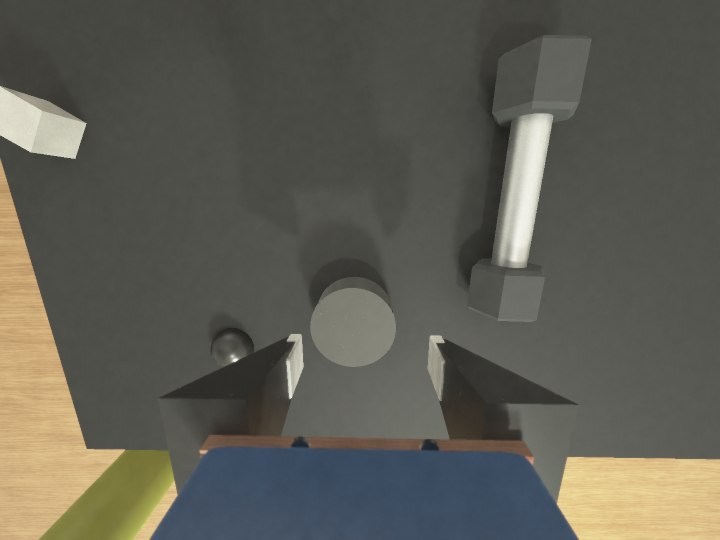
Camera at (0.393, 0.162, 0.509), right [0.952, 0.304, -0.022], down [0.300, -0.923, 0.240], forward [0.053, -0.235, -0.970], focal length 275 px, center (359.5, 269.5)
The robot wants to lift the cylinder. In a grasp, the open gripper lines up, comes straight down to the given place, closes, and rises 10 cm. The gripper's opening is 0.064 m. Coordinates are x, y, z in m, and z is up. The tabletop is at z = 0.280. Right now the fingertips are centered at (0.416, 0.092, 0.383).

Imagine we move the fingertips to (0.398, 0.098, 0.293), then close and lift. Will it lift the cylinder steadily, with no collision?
No

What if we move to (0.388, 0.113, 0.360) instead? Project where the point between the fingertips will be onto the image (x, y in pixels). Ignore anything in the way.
(330, 283)

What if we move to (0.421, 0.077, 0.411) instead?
(365, 419)

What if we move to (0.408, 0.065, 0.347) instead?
(341, 354)
